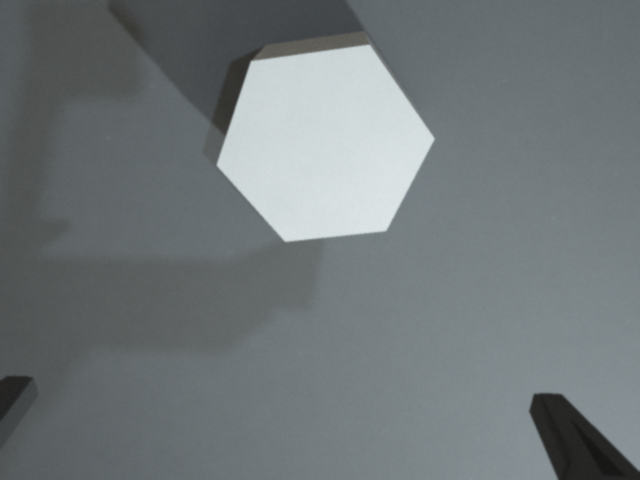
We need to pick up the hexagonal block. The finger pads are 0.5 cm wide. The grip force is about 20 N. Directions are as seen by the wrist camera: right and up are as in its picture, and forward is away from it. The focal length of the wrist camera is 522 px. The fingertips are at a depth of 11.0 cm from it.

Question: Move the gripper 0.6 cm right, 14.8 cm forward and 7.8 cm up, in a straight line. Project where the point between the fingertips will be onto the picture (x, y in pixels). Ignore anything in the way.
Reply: (314, 147)

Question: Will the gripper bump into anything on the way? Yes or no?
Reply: Yes

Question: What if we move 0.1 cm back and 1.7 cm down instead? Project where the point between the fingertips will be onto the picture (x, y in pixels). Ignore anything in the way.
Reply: (280, 474)

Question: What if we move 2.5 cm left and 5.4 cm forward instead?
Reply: (212, 342)

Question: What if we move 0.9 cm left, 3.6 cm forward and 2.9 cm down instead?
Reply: (258, 460)

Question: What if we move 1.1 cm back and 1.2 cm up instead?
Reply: (276, 346)

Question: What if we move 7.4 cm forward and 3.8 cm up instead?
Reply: (296, 224)

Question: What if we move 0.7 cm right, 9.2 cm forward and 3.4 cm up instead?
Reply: (316, 236)

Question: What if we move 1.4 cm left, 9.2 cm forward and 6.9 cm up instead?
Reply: (262, 144)
